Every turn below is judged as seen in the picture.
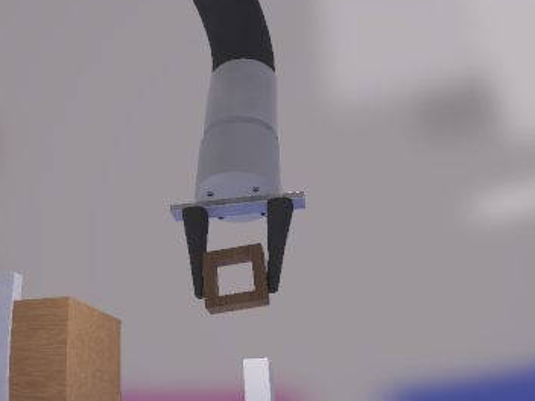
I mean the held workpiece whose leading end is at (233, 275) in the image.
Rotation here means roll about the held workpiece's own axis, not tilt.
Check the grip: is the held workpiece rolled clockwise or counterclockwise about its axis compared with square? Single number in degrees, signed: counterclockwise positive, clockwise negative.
5
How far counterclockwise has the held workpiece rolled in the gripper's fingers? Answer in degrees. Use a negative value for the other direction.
5
